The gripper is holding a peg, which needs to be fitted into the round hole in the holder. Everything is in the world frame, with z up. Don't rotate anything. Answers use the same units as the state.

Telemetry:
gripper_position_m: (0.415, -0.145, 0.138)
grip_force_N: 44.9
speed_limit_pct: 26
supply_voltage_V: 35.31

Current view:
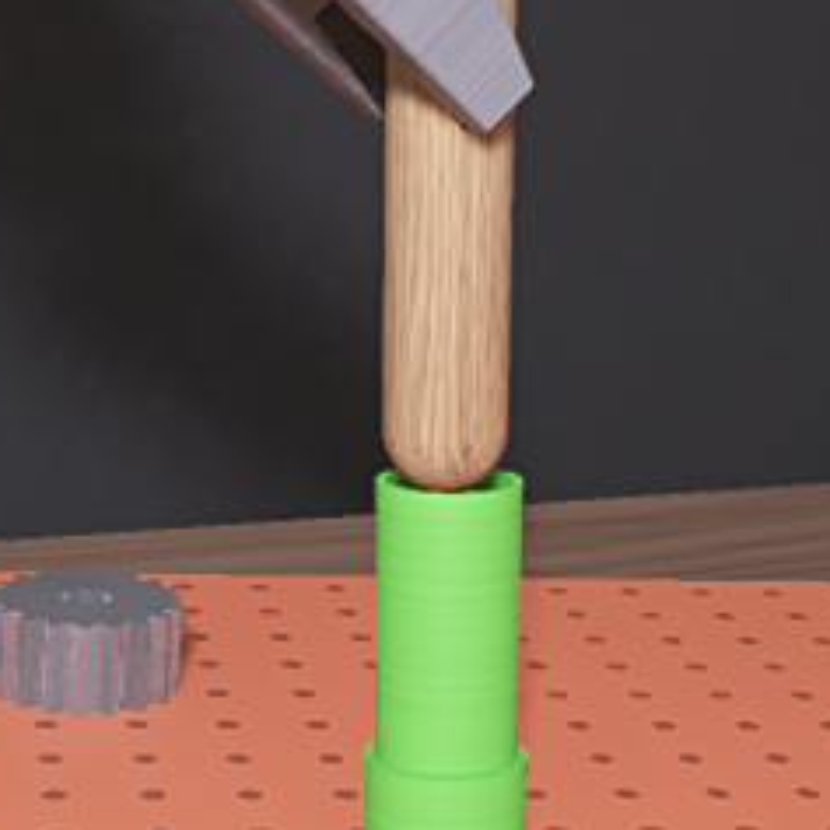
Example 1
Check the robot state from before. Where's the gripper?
(0.415, -0.145, 0.138)
